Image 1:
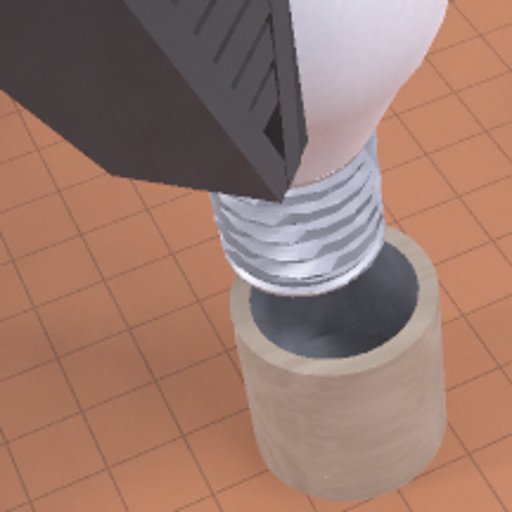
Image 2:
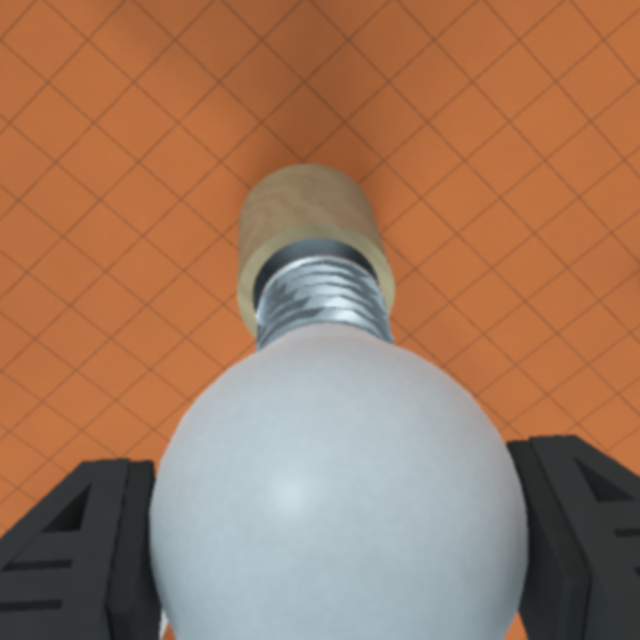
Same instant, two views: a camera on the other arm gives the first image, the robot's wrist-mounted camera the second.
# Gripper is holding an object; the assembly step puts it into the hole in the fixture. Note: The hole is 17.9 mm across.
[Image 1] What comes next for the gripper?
Tilt the object's rear end 2.6 deg away from the camera, pivoting on its leading end. Shift the object 2.3 mm right and 1.1 mm towards the camera. Then guide it straight in.

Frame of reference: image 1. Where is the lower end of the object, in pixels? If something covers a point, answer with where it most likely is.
(304,236)

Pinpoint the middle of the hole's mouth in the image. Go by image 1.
(334,292)

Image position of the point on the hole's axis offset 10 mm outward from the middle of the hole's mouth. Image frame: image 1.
(325,227)

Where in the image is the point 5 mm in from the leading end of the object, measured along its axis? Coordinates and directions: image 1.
(298,204)

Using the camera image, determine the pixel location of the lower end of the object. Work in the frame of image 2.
(321,309)

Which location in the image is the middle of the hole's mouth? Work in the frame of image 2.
(316,295)

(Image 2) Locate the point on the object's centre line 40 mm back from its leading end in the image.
(337,544)

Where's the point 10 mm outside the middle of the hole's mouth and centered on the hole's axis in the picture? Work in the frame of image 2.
(322,334)

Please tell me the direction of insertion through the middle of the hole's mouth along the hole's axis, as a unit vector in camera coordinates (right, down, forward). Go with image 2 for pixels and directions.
[-0.03, -0.40, 0.92]

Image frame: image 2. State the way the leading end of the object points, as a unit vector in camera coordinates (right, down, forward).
[0.01, -0.40, 0.91]

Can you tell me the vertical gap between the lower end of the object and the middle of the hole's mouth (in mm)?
7.9 mm

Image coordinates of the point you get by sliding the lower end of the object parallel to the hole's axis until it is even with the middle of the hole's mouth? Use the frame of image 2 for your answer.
(316,279)

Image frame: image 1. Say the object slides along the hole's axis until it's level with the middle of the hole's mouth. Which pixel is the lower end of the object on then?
(311,288)
